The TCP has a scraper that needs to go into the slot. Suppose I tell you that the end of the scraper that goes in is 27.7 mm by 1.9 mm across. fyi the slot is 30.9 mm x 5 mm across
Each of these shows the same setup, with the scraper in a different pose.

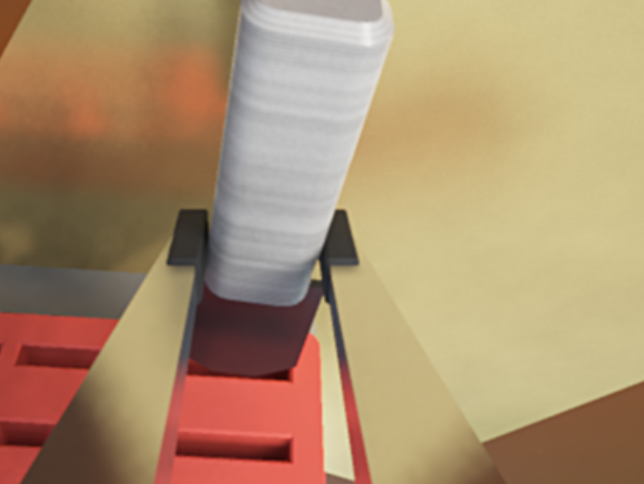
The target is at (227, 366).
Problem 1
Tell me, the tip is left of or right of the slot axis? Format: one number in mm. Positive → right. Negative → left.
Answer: 1.4
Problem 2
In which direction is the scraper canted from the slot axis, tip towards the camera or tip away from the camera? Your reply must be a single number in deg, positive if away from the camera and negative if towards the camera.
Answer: 0
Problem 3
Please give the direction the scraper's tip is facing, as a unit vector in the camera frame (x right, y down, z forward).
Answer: [-0.14, 0.74, 0.66]

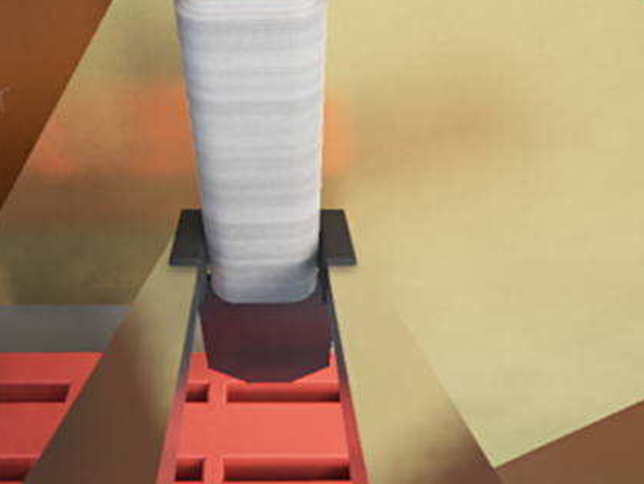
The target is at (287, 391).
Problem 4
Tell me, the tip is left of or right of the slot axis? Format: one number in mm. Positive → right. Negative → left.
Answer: -4.3
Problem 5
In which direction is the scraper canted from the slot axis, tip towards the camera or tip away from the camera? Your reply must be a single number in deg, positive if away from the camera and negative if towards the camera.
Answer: -1
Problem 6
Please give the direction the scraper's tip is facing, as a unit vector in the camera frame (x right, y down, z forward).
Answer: [0.03, 0.77, 0.63]

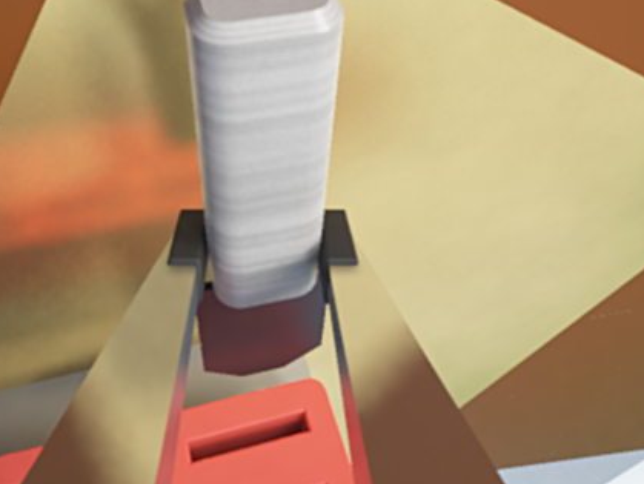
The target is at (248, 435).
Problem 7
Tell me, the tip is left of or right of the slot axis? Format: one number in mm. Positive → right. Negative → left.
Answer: 3.9
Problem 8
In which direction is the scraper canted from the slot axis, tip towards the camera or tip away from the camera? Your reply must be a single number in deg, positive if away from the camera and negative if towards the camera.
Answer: 1
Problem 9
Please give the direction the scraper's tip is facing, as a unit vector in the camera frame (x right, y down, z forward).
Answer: [0.00, 0.73, 0.68]

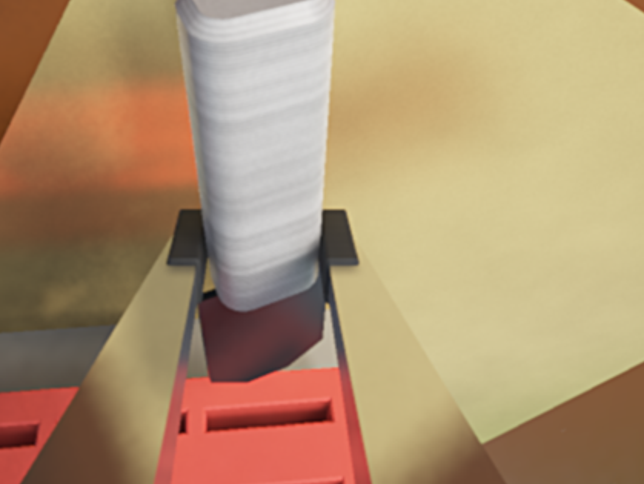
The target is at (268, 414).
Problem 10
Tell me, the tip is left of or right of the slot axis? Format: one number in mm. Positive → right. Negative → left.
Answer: -0.4
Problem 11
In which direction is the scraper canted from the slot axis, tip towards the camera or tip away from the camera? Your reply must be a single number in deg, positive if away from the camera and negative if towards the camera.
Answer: -1
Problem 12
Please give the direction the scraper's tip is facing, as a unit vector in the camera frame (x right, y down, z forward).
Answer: [0.02, 0.75, 0.67]

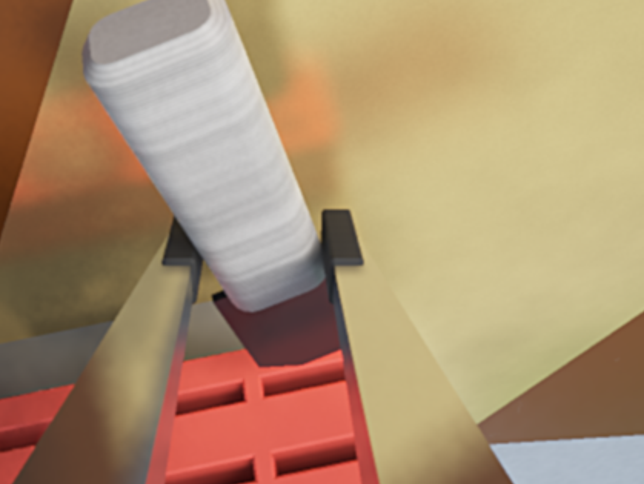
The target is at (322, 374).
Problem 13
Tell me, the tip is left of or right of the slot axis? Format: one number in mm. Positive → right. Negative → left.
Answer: 0.2
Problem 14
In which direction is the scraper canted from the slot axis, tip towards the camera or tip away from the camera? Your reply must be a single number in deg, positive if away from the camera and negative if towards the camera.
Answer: 1
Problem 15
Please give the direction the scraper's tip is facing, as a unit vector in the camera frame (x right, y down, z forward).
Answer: [0.27, 0.67, 0.69]

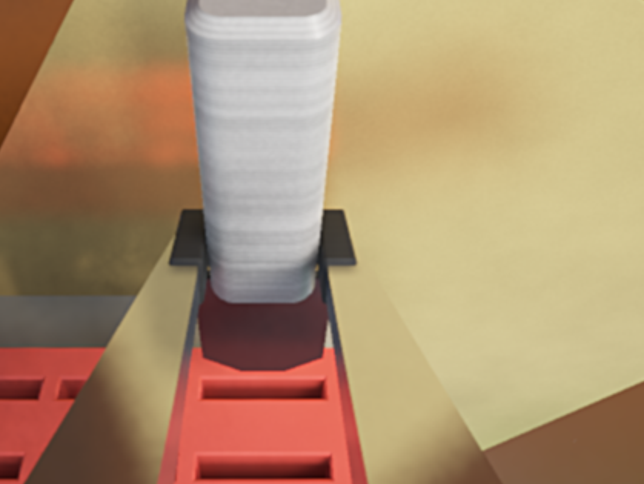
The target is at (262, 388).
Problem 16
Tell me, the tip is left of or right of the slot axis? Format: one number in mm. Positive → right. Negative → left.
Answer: 0.0
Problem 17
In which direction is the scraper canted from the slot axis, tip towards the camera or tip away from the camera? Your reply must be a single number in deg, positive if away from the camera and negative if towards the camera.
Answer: 0
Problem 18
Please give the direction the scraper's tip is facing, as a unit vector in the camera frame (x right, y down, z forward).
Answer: [0.00, 0.73, 0.68]

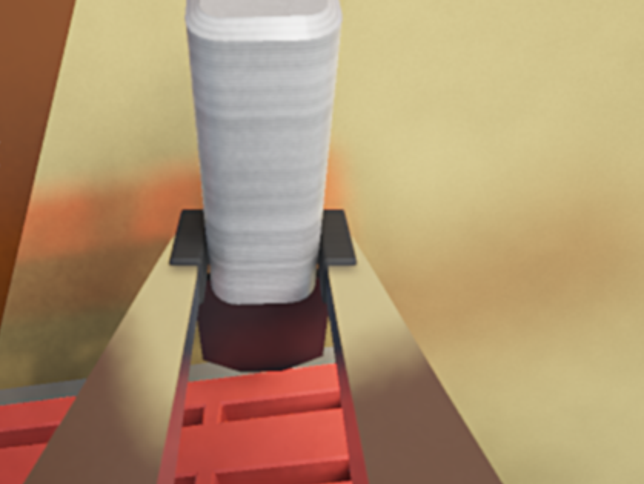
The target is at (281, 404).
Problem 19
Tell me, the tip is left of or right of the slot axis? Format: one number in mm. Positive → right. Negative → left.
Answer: -1.9
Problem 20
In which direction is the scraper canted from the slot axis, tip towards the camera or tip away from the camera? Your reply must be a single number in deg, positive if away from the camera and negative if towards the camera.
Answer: 19
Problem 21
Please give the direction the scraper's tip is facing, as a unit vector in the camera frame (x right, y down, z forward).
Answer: [0.00, 0.73, 0.68]

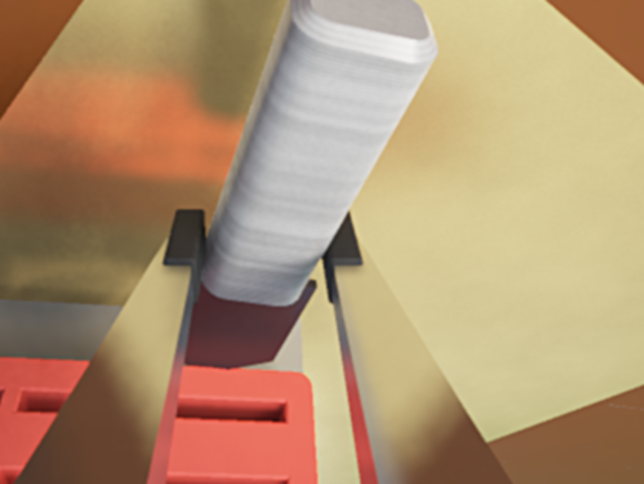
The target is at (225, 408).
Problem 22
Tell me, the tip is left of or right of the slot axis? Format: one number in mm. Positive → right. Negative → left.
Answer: -5.5
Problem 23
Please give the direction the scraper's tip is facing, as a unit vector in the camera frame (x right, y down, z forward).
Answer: [-0.25, 0.71, 0.66]
